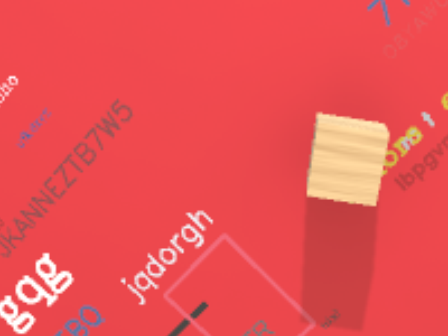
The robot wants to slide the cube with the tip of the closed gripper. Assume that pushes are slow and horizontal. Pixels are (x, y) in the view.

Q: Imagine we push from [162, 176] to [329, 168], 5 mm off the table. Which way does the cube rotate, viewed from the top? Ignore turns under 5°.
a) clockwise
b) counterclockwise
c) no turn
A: b
